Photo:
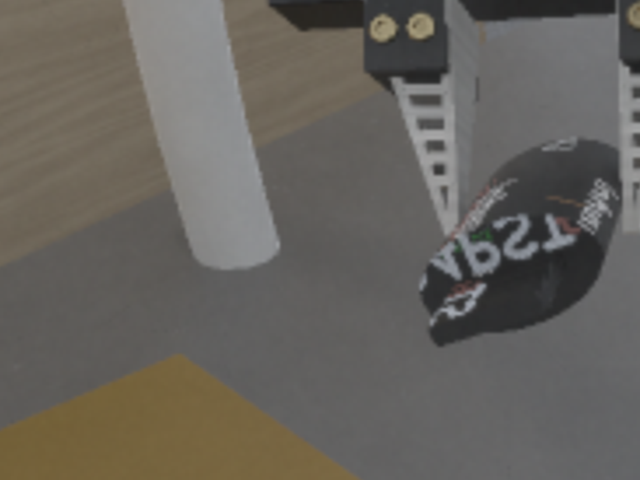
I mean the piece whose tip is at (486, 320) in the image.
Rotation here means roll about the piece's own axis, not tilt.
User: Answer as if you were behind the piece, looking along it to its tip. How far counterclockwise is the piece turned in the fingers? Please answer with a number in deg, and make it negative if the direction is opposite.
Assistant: -18
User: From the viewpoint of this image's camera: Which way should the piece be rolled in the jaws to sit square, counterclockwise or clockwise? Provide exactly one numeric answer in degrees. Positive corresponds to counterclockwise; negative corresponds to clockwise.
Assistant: -18
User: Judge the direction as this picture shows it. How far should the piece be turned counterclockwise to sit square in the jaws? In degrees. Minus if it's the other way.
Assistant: -18
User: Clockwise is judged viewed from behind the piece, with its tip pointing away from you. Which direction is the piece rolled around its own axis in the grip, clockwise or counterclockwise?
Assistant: clockwise
